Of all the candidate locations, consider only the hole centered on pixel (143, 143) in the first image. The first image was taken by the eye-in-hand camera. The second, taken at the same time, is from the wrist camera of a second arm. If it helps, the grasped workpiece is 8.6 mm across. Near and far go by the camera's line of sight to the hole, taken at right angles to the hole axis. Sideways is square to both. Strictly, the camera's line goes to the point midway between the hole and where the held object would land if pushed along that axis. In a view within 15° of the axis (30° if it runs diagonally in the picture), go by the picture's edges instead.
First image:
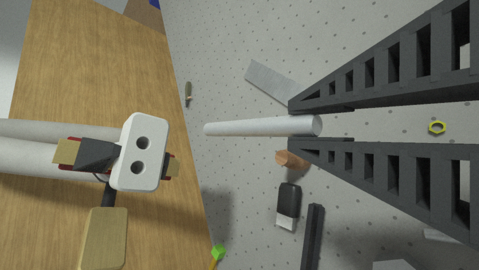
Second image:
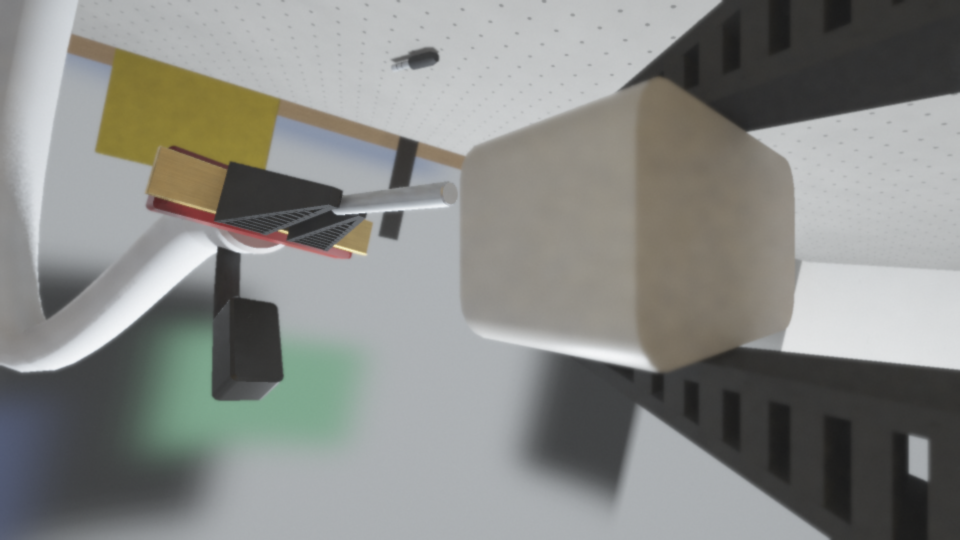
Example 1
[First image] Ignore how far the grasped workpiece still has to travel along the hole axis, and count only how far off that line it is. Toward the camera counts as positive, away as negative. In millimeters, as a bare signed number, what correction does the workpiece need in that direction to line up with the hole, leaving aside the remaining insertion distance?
23

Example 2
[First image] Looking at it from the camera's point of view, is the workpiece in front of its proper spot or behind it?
behind

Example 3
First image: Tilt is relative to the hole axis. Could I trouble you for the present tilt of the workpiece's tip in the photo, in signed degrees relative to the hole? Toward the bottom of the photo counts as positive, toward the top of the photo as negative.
-9°
